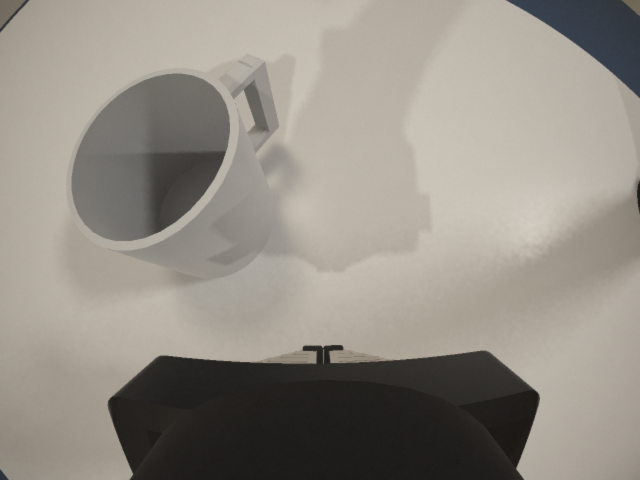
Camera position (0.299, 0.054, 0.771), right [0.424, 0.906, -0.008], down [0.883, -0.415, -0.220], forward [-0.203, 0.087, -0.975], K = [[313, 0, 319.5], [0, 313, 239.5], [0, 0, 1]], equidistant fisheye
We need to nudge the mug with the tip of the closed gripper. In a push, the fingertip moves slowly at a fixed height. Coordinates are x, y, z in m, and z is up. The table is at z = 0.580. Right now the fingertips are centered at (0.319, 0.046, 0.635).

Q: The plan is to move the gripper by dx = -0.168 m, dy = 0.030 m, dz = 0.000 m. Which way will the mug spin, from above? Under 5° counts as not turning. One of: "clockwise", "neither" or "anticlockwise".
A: anticlockwise

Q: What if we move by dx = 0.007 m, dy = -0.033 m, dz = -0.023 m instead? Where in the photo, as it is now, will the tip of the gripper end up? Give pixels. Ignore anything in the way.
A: (270, 389)

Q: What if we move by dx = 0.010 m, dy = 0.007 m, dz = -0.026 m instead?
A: (343, 362)
